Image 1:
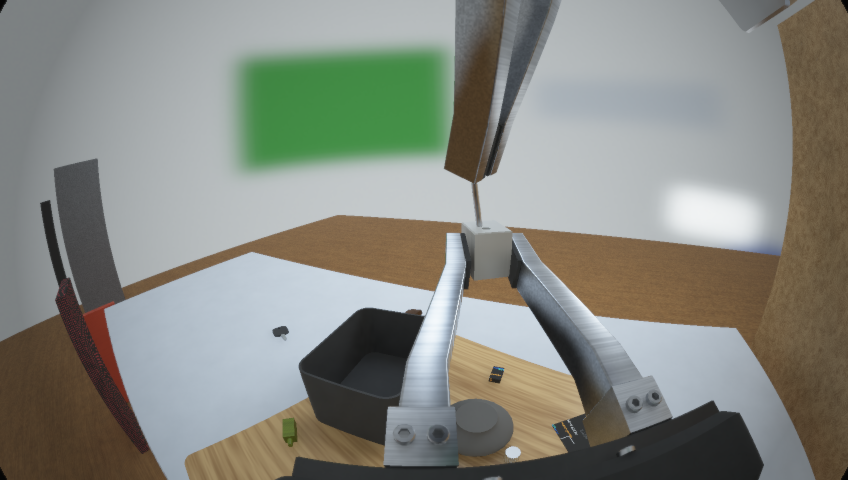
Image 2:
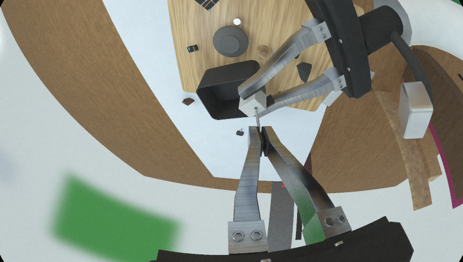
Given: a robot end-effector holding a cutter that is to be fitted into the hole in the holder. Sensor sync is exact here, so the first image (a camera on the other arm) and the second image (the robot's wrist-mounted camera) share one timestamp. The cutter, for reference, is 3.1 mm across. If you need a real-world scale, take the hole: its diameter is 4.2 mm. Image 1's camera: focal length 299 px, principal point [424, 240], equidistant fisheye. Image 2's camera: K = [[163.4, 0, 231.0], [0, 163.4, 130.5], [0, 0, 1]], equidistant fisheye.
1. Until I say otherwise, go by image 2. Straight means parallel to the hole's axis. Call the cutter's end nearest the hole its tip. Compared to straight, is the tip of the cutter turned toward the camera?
Yes
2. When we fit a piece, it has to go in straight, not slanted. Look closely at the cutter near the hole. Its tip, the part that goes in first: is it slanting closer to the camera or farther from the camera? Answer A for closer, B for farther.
A
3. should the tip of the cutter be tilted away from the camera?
yes
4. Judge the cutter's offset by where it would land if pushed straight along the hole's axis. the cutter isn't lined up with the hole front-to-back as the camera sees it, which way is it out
back, away from the camera
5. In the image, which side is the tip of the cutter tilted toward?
Left
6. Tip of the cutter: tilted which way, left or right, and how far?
9° to the left
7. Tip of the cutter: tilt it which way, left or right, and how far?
9° to the right
